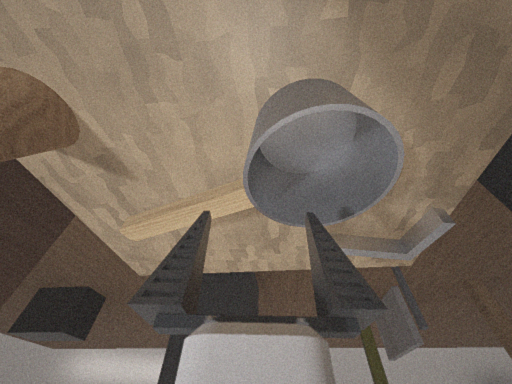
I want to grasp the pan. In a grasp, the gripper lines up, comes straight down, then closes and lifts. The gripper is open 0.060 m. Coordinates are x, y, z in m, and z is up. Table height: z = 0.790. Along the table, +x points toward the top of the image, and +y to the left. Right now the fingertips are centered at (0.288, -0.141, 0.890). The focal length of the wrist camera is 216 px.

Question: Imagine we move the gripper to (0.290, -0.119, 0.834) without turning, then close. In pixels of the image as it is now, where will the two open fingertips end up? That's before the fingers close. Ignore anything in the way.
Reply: (195, 160) and (268, 161)

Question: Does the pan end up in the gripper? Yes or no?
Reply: Yes
